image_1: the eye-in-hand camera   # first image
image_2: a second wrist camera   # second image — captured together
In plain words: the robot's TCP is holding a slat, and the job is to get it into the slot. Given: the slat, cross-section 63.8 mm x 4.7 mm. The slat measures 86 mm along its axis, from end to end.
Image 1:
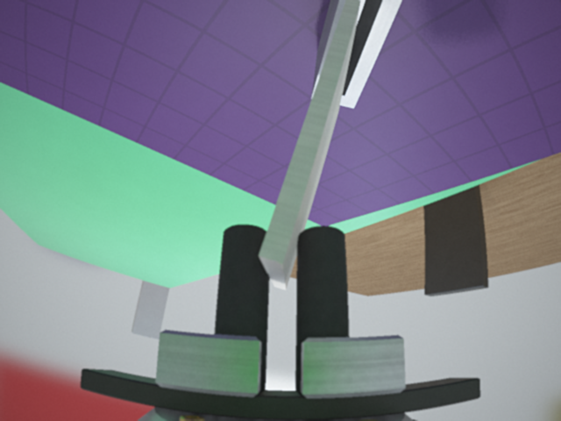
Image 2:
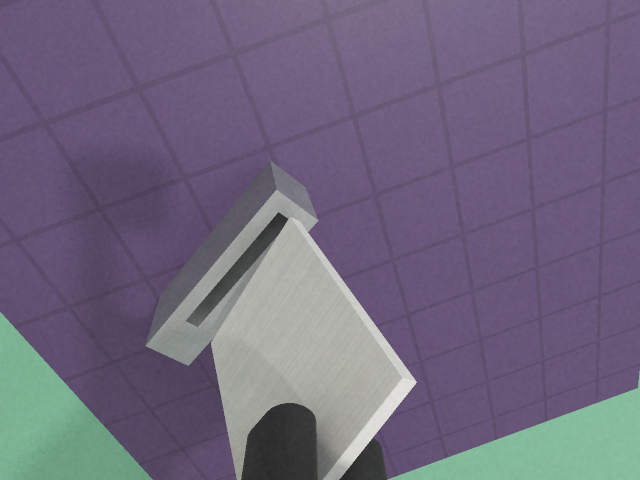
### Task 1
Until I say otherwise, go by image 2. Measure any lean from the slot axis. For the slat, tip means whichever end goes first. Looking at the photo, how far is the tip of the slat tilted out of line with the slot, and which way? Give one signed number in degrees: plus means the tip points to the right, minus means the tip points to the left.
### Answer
-10°
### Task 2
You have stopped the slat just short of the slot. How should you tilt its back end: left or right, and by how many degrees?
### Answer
Left, 10°
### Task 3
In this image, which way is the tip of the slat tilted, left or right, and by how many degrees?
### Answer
Left, 10 degrees
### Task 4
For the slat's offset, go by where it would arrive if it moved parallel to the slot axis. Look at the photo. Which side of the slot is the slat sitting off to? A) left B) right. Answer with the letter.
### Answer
B
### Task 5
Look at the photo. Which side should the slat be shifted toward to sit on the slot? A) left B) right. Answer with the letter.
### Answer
A
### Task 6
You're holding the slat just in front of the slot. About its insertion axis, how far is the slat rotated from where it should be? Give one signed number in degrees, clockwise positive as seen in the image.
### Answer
-7°
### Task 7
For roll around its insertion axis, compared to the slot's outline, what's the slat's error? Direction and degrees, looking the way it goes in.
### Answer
Counterclockwise 7°
